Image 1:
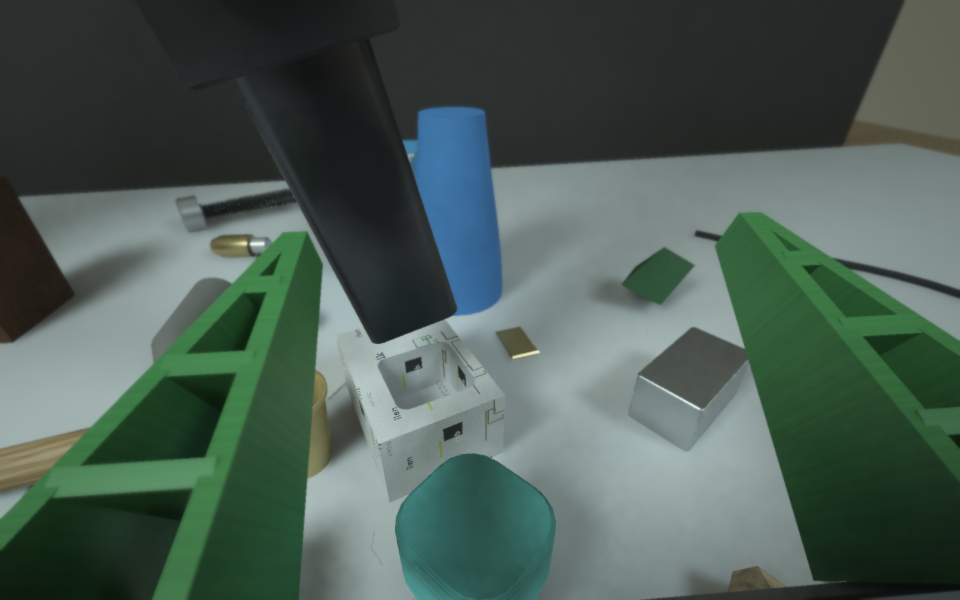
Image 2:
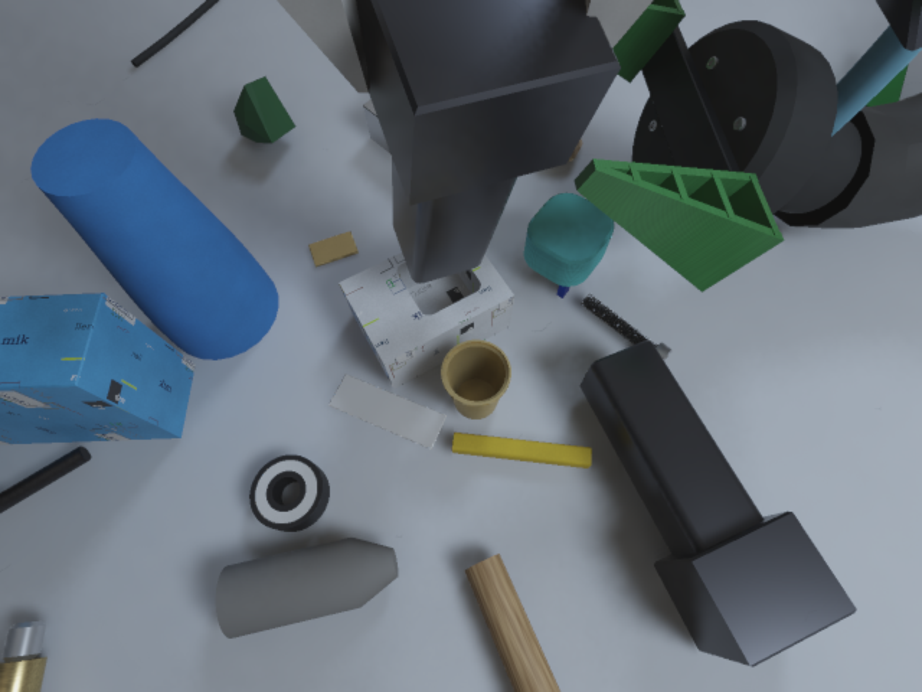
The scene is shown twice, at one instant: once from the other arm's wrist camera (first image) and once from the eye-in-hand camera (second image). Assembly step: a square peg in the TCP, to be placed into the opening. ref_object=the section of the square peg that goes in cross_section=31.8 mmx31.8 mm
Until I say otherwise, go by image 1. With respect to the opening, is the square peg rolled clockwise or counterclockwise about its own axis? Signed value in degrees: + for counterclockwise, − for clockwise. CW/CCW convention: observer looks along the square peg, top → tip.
-9.7
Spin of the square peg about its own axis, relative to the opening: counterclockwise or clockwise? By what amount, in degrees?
Clockwise, 9.7°
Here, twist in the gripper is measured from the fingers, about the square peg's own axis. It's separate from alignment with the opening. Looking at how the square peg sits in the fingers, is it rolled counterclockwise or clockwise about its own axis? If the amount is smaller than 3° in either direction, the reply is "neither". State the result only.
Counterclockwise
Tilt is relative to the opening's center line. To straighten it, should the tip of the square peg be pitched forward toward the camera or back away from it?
The tip should be pitched forward toward the camera.
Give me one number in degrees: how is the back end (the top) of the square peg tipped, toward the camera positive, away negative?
+5.5°
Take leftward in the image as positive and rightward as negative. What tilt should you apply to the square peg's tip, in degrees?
13.1°
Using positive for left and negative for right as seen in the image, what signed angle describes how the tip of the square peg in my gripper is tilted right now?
-13.1°
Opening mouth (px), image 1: (425, 372)
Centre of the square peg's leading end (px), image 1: (408, 305)
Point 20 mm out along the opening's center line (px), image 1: (421, 333)
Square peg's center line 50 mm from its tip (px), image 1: (355, 180)
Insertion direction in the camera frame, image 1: [0.00, 0.85, 0.53]
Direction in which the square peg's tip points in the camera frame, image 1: [0.21, 0.75, 0.63]
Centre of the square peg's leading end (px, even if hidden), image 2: (437, 242)
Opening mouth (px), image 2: (438, 277)
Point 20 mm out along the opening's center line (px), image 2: (435, 254)
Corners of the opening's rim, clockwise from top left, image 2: (393, 267), (451, 239), (484, 287), (425, 318)
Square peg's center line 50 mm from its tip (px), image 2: (448, 181)
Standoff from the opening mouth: 33.5 mm
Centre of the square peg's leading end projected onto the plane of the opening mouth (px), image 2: (441, 283)
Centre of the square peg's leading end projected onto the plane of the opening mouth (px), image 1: (416, 374)
